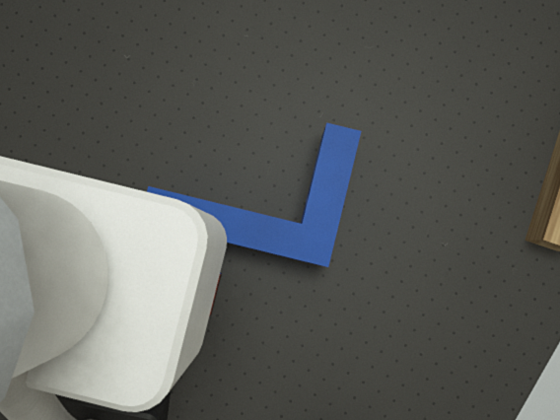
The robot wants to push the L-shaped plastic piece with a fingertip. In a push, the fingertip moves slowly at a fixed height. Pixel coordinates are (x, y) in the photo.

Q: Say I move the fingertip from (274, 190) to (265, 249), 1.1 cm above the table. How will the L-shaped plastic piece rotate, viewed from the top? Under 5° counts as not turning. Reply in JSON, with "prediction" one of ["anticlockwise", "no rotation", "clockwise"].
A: {"prediction": "no rotation"}
